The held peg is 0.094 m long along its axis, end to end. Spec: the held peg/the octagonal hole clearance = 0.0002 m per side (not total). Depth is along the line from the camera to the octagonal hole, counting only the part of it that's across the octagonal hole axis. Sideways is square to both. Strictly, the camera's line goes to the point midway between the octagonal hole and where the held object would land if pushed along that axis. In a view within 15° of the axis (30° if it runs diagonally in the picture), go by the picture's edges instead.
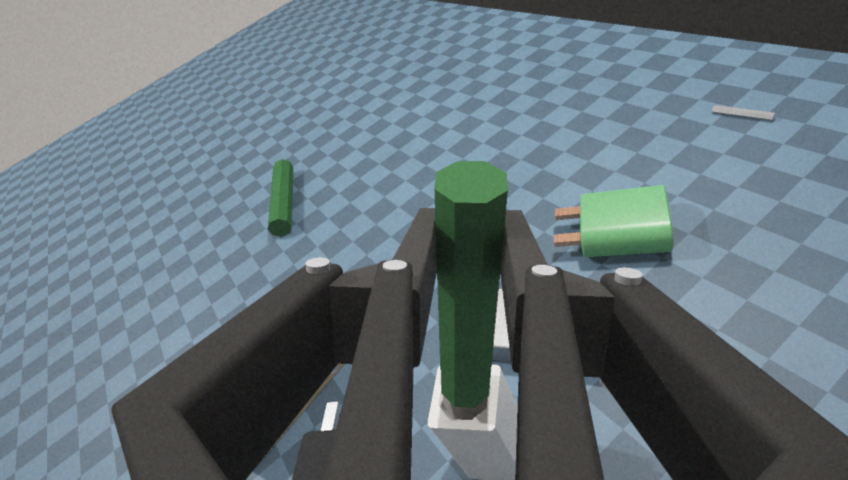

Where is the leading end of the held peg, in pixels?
(465,385)
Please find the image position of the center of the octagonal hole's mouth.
(464,395)
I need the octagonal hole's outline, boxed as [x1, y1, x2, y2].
[441, 373, 488, 418]
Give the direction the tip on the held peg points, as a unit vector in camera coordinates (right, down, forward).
[0.04, 0.74, 0.67]
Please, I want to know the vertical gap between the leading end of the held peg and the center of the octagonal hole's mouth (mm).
7 mm
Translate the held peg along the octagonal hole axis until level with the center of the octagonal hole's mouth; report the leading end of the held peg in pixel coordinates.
(469,393)
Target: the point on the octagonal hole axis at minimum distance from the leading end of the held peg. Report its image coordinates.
(459,387)
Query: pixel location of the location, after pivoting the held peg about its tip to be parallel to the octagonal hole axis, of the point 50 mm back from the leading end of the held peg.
(420,308)
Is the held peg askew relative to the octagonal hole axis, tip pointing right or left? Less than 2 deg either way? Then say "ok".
Left
